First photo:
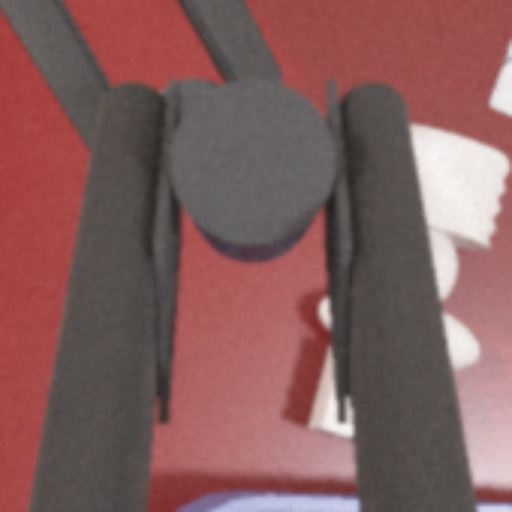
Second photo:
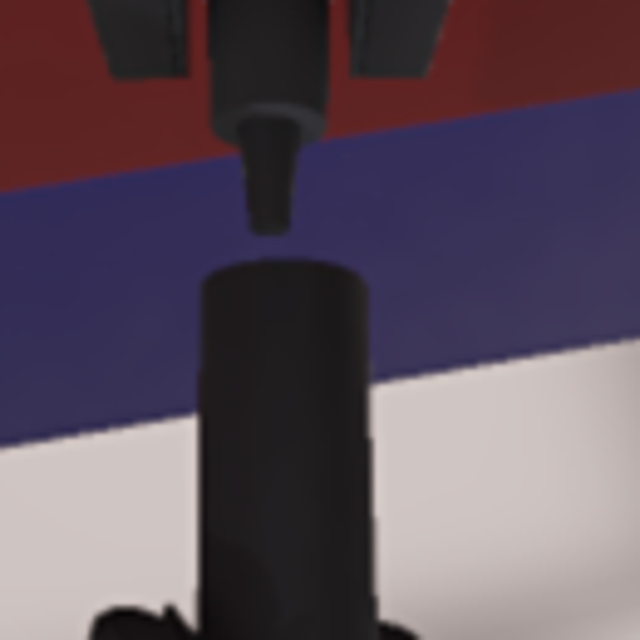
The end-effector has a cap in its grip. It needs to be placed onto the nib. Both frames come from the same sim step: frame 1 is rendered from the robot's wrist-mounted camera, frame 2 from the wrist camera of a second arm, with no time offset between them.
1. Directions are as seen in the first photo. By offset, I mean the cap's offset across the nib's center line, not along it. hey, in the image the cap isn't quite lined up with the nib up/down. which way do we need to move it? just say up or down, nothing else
up
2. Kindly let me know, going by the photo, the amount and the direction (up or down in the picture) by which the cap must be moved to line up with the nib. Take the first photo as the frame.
Up, 11 mm
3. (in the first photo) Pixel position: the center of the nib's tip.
(188, 108)
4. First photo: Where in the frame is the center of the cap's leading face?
(252, 201)
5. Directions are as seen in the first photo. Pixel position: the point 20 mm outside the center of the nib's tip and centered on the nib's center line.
(181, 87)
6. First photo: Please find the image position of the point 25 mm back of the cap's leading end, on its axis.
(252, 185)
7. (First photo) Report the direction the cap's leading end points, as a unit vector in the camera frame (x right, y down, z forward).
[0.00, 0.14, 0.99]
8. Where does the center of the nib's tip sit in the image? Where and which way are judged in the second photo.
(269, 230)
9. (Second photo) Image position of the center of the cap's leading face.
(283, 284)
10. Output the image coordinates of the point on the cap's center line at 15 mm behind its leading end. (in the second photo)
(285, 458)
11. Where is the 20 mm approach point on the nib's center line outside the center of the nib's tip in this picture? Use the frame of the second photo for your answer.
(271, 489)
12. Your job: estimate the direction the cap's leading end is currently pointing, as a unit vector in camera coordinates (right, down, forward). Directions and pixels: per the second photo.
[0.00, -0.93, 0.36]
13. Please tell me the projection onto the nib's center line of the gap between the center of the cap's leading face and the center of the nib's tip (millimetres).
0
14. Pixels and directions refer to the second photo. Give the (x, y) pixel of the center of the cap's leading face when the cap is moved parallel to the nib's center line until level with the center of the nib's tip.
(283, 282)
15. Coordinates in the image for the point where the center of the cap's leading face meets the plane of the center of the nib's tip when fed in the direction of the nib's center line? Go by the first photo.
(252, 201)
